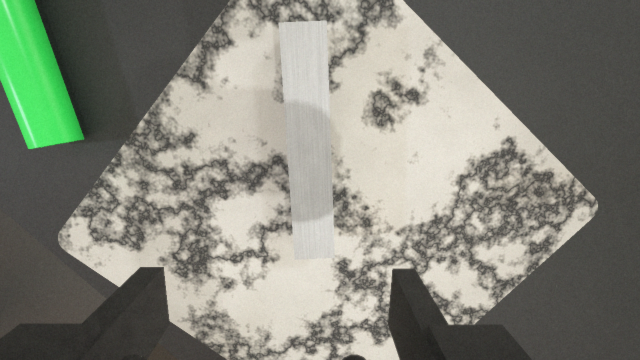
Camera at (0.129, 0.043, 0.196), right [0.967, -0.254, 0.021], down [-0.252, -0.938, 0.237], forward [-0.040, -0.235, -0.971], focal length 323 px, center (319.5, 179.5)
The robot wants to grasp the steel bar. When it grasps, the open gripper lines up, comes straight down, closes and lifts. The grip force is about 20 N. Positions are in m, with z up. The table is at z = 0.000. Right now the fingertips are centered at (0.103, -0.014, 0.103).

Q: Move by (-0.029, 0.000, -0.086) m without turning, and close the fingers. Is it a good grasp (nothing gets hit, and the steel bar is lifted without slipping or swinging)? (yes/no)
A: no

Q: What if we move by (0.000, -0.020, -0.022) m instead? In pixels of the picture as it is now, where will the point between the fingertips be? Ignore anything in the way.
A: (298, 304)

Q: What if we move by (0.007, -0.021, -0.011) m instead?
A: (315, 322)
